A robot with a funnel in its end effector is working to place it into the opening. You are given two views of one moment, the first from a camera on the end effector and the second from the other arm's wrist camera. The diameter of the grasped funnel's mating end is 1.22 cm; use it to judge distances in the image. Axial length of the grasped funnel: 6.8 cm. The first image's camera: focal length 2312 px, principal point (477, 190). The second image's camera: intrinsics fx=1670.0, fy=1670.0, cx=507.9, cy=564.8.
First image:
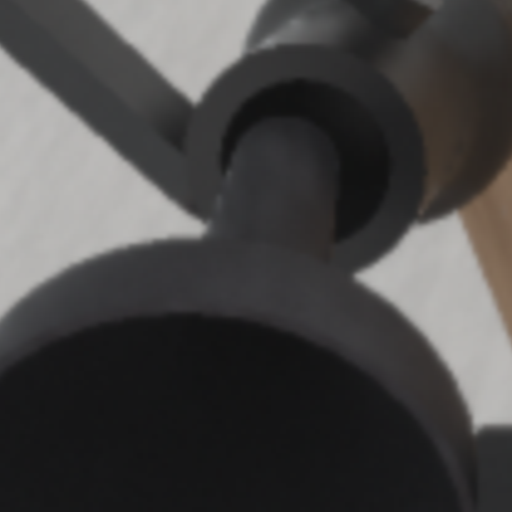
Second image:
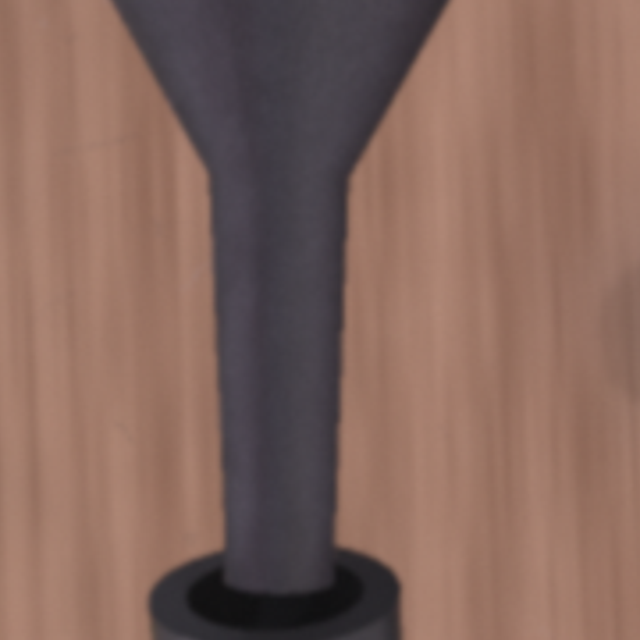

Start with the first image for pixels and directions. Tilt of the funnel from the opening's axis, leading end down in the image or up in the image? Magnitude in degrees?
Up, 9°

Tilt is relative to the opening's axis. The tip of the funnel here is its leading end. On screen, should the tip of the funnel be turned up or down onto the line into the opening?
down

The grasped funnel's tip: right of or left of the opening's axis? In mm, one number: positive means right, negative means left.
-1.4

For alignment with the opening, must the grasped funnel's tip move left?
No

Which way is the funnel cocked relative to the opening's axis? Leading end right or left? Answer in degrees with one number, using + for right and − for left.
-8

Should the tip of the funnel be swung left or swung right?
It should be swung right.
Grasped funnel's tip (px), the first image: (286, 164)
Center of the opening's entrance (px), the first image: (304, 164)
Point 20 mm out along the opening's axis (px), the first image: (252, 215)
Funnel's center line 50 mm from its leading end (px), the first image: (226, 422)
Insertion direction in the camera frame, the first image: [0.15, -0.23, 0.96]
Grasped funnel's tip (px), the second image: (280, 580)
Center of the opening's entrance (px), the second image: (275, 591)
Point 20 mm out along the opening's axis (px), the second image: (262, 384)
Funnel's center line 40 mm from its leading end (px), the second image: (279, 127)
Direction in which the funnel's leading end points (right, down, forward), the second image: [-0.03, 0.98, 0.21]
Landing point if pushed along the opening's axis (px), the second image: (281, 597)
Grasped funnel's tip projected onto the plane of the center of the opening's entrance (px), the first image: (290, 160)
